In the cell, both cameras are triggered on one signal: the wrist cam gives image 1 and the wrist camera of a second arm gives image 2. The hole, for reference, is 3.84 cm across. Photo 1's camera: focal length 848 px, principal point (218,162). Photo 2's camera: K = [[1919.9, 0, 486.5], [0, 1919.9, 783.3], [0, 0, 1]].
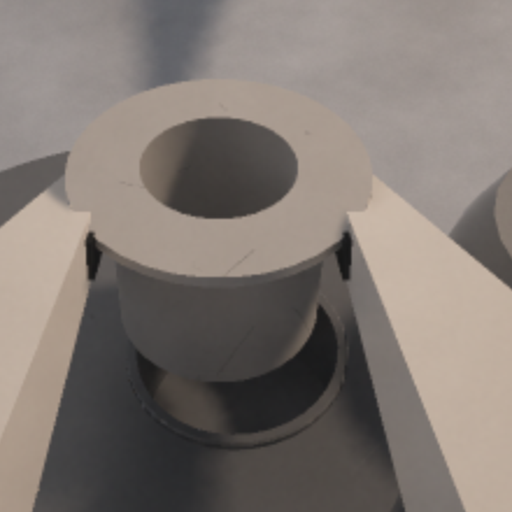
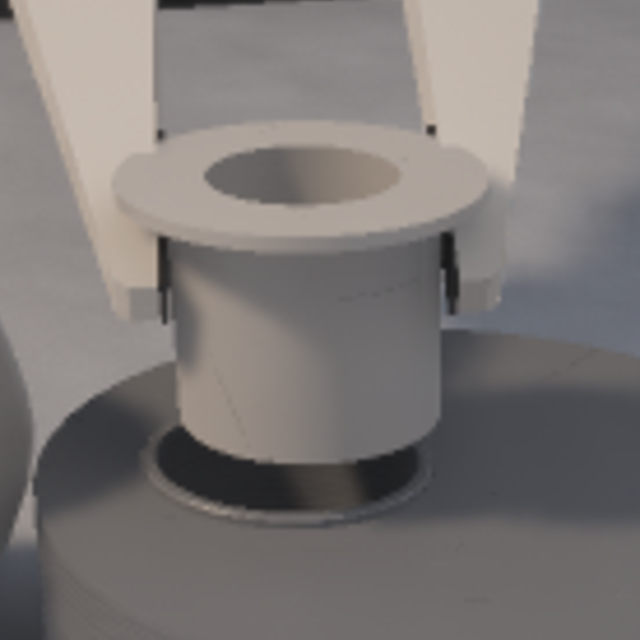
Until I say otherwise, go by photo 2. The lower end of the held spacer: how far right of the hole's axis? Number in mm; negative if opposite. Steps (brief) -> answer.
Lower end at (311,408), hole at (288,455)
Gap along the axis ≈ 8.8 mm
Pushed straight in, it lands at (310,466)
Its miss has a component of 22.1 px right
Scale that way ≈ 6.93 px/mm
Offset = 22.1 / 6.93 = 3.2 mm
Answer: +3.2
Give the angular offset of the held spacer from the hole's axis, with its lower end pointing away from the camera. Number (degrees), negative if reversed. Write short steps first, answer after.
If it were straight, the held spacer would be seen about 68° from end-on
It's seen about 66° from end-on
Its tail end leans 68 - 66 = 2° towards the camera, so its lower end points away from the camera
Answer: +2
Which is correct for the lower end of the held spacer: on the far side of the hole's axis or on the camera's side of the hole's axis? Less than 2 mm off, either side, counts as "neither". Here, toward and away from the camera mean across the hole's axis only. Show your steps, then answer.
Photo 2: lower end at (311,408), hole at (288,455)
Photo 1: lower end at (218,300), hole at (236,344)
Let g be the gap along the axis, d the offset away from photo 2's camera, and s the offset to the right in photo 2
s ≈ 3.2 mm
In photo 2 it looks 6.6 mm out along the axis: 0.91 g + 0.4 d = 6.6
In photo 1 it looks 8.3 mm out along the axis: 0.61 g - 0.79 d + 0.06 s = 8.3
Solving: g = 8.8 mm, d = -3.5 mm
Answer: Camera's side
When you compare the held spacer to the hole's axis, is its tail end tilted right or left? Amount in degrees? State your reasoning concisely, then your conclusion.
Lower end at (311,408)
30 mm back along its center line: (303,197)
If it were straight, that would be at (313,196)
The difference has a component of 10.4 px left
At about 7.55 px/mm, that's 10.4 / 7.55 = 1.4 mm
Its tail end leans asin(1.4 / 30) = 3° that way, so its lower end points right
Answer: Left, 3 degrees
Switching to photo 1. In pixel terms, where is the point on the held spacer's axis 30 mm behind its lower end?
(218,179)
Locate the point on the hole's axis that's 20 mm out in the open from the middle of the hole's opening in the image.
(232,274)
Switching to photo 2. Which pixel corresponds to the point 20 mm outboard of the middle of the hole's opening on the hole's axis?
(289,322)
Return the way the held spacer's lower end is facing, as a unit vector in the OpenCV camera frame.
[-0.02, 0.82, 0.57]
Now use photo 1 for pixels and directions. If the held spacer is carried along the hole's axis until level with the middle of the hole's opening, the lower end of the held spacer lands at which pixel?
(220,330)
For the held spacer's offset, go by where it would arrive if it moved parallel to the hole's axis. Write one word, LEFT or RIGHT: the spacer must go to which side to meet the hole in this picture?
RIGHT
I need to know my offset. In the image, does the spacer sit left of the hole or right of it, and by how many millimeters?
Left of it, 2.9 mm
